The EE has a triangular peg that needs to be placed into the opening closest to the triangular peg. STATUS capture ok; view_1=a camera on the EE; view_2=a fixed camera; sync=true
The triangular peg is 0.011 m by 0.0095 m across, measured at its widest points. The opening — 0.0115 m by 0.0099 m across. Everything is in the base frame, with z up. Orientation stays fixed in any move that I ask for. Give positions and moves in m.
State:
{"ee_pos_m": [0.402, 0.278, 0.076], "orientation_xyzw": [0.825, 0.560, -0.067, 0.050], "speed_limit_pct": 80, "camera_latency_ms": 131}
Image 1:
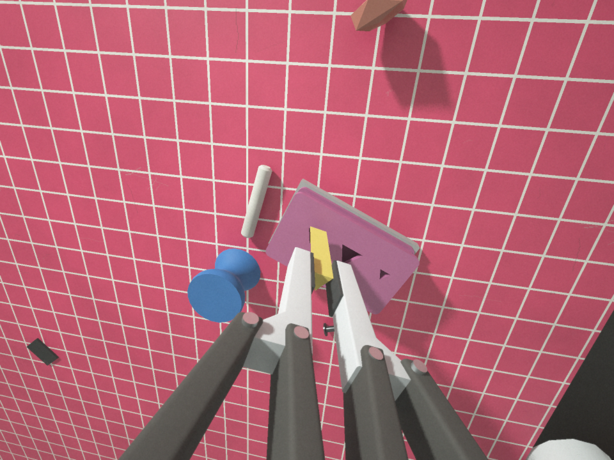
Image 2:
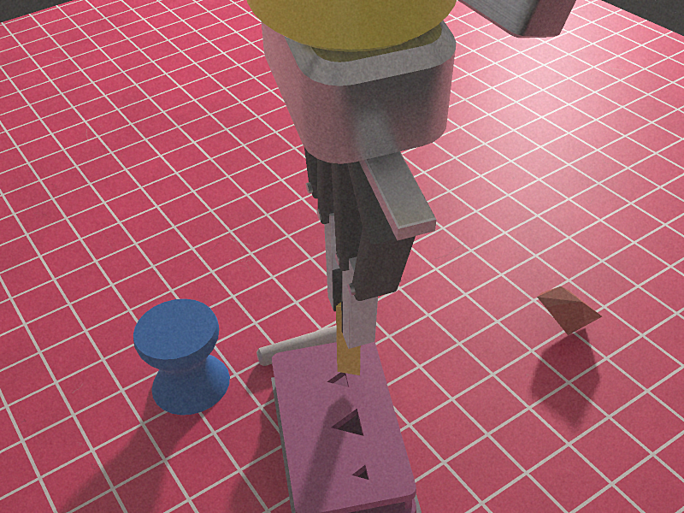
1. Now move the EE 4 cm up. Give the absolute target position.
[0.402, 0.278, 0.116]
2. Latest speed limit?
80%
